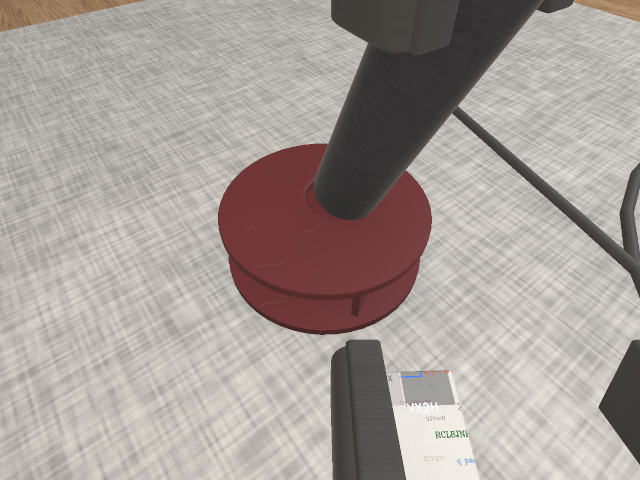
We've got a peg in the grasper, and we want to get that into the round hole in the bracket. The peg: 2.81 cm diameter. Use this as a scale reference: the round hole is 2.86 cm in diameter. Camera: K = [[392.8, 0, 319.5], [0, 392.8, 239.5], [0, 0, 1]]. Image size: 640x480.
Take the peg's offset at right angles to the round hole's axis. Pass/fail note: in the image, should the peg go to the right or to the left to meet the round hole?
To the left
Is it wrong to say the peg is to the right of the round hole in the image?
No
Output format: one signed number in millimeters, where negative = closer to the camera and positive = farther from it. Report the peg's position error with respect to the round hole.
-5.1
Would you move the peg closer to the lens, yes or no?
No
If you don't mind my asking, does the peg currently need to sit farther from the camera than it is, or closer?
farther
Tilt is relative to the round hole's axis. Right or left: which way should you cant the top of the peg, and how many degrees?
Left, 13 degrees
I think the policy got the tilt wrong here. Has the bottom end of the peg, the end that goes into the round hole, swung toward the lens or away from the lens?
away
